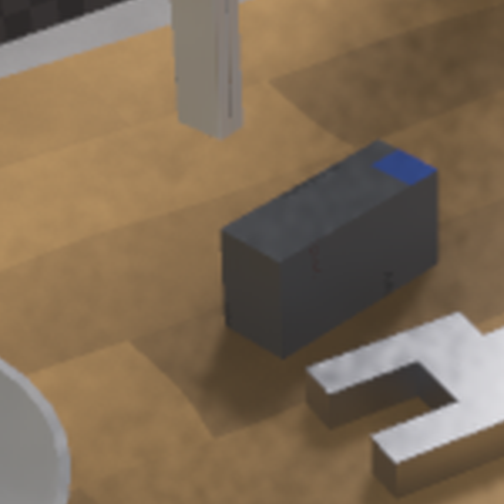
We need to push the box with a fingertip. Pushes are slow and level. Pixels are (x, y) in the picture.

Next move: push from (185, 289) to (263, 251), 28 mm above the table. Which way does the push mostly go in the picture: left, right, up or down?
right

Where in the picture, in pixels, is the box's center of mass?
(331, 247)

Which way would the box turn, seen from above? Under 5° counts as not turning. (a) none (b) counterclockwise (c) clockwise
a
